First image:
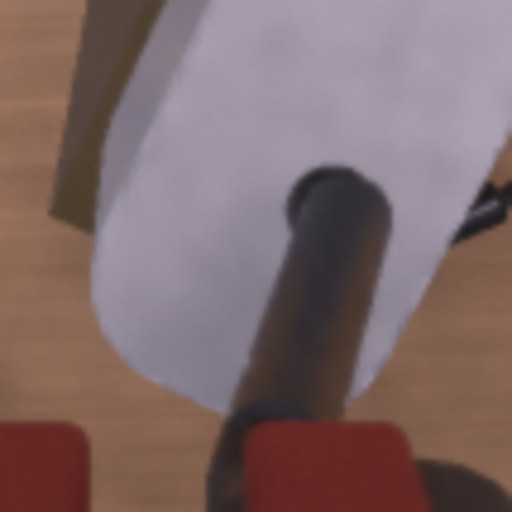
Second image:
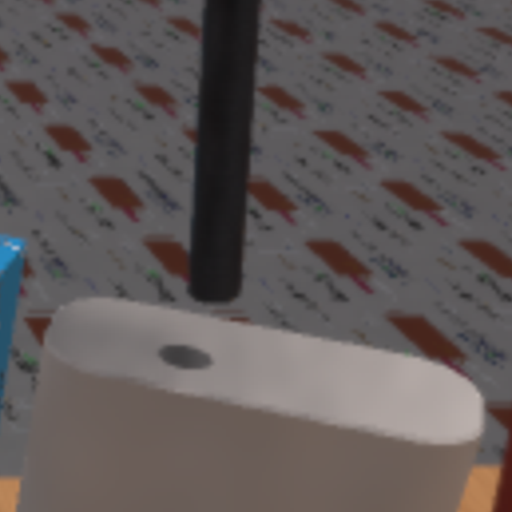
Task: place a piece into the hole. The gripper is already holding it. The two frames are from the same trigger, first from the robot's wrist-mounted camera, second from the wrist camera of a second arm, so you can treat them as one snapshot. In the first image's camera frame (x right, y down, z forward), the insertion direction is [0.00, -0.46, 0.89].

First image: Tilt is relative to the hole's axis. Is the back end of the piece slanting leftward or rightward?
It slants leftward.
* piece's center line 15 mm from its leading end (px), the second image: (222, 159)
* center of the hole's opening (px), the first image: (331, 210)
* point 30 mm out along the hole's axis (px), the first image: (369, 358)
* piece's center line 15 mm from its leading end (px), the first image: (319, 306)
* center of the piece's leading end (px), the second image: (213, 298)
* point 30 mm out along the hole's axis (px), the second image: (242, 91)
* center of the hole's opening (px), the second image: (184, 357)
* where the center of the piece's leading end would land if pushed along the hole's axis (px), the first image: (339, 185)
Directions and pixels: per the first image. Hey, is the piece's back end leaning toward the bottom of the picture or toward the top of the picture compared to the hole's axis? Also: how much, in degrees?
down, 5°
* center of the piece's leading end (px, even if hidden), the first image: (347, 215)
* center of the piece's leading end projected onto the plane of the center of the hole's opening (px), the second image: (200, 359)
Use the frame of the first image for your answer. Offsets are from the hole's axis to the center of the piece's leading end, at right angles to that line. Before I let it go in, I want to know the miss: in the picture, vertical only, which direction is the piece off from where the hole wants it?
Up
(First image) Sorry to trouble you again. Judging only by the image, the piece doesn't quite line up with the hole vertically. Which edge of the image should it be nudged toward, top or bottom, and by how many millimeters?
Bottom, 1.6 mm
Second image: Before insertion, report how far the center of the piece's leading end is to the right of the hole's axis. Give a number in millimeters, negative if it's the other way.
1.7
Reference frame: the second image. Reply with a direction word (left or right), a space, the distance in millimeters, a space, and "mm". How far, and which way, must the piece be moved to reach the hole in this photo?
left 1.7 mm
